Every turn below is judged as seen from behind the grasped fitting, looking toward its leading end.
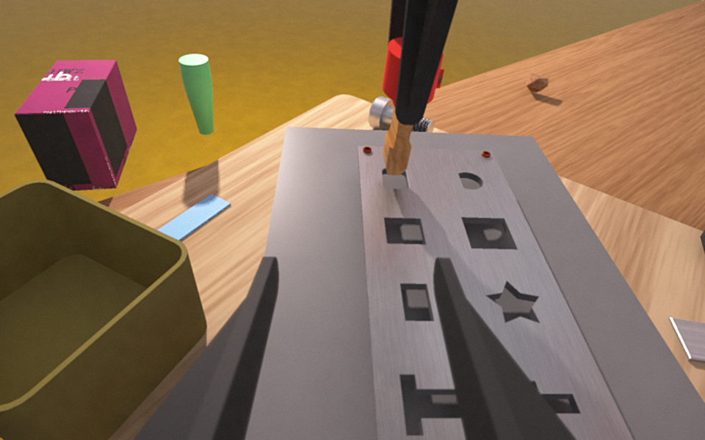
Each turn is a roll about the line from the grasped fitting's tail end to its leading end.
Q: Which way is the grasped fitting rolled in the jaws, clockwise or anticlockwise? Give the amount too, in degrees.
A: 0 degrees
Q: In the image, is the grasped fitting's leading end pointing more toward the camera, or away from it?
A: away
